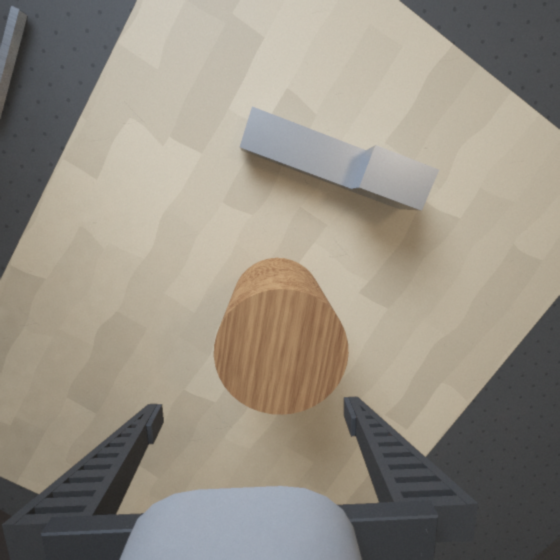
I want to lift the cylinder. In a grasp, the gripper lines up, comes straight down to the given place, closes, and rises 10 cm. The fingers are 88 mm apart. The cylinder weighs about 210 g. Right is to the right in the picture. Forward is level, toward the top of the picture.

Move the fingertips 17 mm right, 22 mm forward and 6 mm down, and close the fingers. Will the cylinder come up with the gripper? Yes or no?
No
